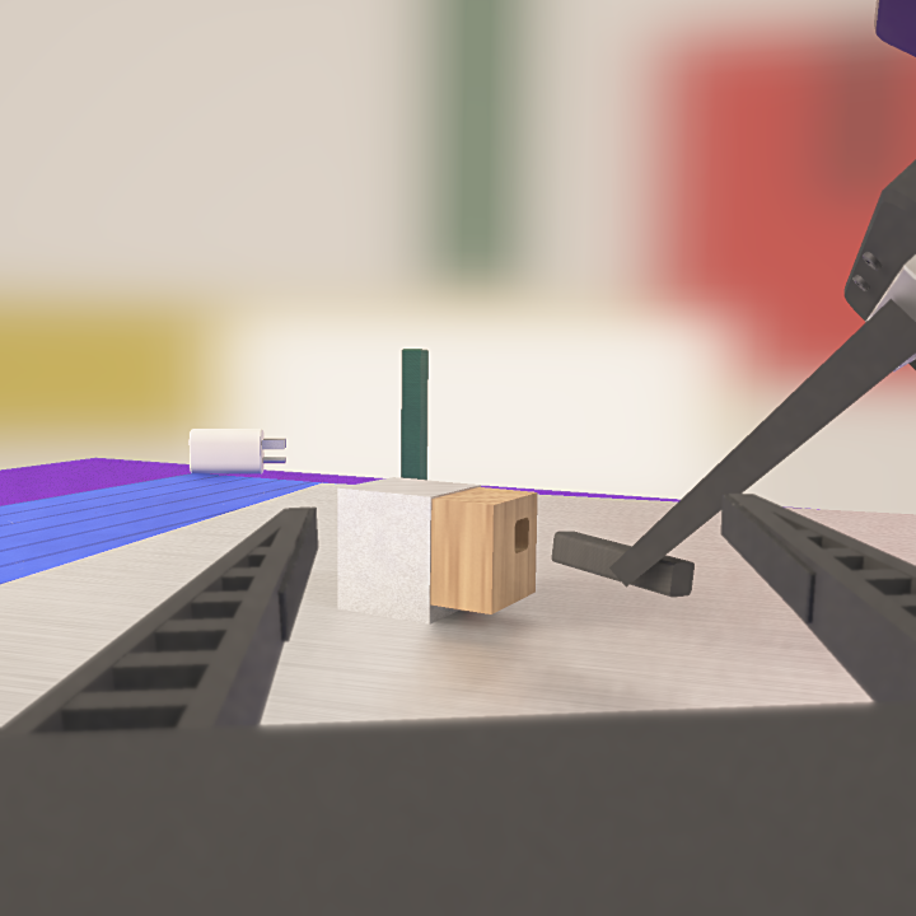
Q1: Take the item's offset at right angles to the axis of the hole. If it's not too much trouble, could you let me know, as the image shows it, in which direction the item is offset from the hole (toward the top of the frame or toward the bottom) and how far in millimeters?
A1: Toward the bottom of the frame, 1.9 mm
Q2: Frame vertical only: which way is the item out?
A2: Toward the bottom
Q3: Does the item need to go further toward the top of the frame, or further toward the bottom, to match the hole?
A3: Further toward the top
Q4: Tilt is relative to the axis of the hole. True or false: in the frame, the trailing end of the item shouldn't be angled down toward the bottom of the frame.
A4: True
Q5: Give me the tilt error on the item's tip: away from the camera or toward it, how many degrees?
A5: Away from the camera, 21°
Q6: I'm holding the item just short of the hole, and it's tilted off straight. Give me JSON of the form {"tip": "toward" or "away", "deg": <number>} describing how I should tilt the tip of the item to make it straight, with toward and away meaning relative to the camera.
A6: {"tip": "toward", "deg": 21}
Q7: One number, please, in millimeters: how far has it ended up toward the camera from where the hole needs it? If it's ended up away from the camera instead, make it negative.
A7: +8.2 mm
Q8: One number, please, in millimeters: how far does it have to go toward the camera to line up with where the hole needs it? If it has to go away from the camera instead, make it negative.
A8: -8.2 mm
